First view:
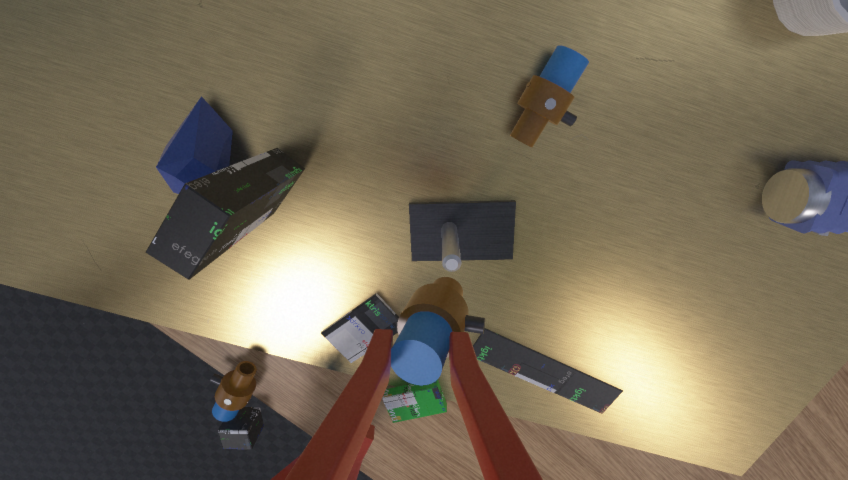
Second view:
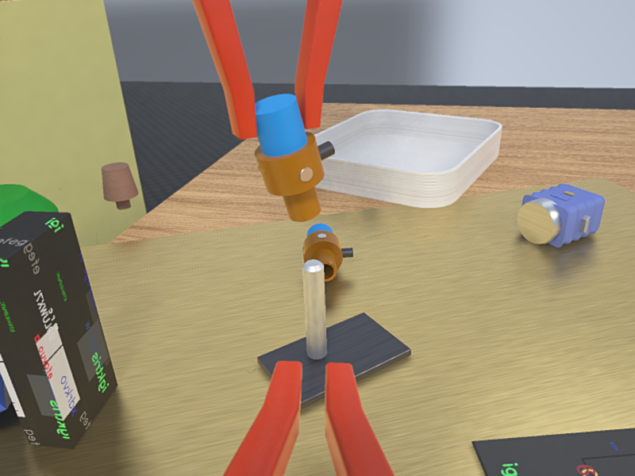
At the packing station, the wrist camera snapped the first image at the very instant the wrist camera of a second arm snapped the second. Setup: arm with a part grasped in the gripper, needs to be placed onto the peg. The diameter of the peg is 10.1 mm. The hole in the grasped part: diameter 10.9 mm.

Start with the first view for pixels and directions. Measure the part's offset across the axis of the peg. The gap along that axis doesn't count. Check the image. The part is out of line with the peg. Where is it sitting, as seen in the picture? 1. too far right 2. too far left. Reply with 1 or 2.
2
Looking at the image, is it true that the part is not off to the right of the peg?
Yes
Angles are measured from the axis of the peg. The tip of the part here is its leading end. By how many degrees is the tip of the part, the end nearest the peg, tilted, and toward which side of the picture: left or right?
14° to the right
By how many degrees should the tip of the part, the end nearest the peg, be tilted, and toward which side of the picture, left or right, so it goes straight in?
14° to the left
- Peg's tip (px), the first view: [451, 264]
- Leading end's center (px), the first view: [447, 290]
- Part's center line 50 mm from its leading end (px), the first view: [415, 361]
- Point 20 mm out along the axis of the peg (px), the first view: [453, 283]
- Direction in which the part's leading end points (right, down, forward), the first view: [0.27, -0.37, 0.89]
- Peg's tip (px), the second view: [312, 263]
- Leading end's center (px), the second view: [305, 212]
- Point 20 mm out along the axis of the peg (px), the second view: [310, 224]
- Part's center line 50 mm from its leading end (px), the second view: [272, 105]
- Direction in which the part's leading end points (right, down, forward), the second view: [0.24, 0.80, 0.55]
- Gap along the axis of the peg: 26.5 mm
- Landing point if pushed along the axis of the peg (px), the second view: [307, 265]
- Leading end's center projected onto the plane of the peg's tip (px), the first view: [446, 265]
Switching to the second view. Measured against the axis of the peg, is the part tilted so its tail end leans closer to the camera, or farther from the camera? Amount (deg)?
Closer, 7 degrees
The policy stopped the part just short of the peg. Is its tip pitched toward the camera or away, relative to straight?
Its tip is pitched away from the camera.
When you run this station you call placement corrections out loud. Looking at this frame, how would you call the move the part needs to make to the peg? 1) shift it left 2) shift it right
2
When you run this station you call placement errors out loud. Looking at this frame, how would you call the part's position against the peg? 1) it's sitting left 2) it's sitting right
1
